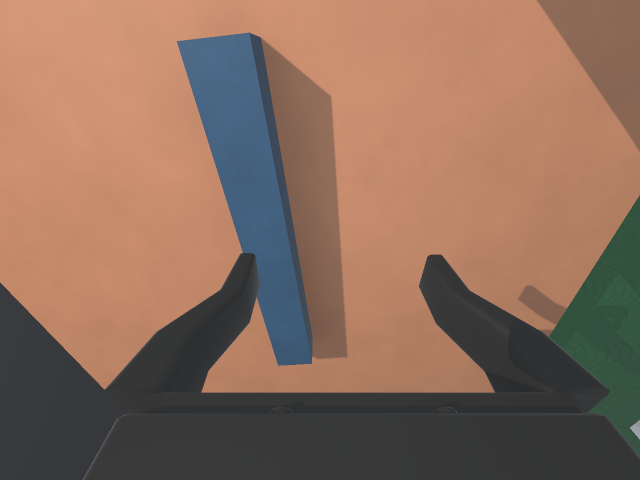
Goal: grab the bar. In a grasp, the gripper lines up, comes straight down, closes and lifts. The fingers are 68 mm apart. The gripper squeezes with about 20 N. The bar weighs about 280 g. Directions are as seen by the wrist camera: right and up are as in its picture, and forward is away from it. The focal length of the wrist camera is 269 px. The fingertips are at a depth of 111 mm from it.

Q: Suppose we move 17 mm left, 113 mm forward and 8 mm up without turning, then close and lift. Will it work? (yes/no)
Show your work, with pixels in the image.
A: Open fingertips: (268, 246) and (350, 246)
Their height above the table: 10 mm
Way in: a finger hits the bar at (261, 252).
Answer: no

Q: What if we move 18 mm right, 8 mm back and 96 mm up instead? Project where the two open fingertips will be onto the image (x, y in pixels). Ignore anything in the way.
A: (301, 21) and (479, 24)

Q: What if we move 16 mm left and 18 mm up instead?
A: (218, 227) and (384, 228)

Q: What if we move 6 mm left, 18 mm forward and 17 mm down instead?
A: (253, 301) and (395, 301)

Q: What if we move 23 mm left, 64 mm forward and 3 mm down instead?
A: (244, 263) and (349, 264)
